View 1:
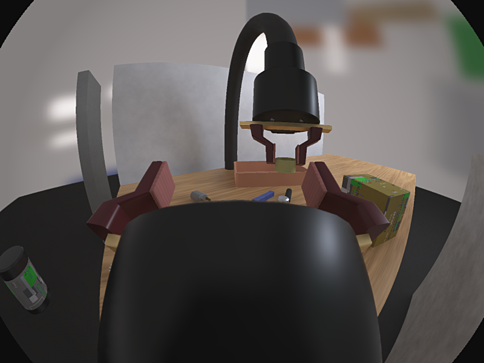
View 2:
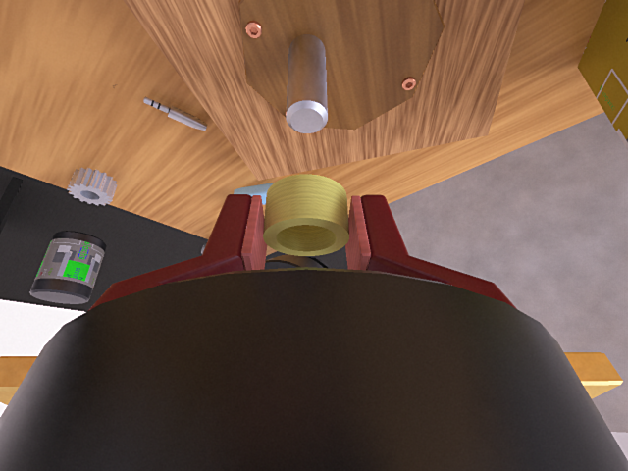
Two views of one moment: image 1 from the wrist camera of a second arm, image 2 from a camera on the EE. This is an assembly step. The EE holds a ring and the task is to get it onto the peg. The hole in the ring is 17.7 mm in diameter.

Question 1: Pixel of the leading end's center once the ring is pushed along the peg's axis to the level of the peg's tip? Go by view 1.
(283, 197)
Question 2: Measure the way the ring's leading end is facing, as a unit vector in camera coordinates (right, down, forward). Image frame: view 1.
[0.01, 0.95, 0.31]
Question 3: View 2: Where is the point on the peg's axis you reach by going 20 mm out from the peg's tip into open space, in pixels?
(306, 164)
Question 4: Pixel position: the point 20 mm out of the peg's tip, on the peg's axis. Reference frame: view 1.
(284, 182)
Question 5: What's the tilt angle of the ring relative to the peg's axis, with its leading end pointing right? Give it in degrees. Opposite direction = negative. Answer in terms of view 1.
0
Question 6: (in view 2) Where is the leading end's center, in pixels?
(306, 198)
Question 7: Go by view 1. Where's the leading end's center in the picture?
(285, 170)
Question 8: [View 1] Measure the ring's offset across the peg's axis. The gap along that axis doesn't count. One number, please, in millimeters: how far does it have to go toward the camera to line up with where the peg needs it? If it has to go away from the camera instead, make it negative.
+0.8 mm
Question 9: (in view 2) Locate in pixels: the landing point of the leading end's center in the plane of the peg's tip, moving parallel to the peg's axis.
(307, 119)
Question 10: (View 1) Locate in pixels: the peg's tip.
(283, 197)
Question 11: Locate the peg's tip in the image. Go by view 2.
(306, 121)
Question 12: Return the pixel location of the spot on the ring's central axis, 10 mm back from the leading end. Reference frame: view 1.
(285, 162)
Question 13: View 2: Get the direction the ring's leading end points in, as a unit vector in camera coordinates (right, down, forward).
[0.00, -0.89, 0.45]
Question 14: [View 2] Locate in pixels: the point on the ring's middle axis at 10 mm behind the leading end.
(306, 226)
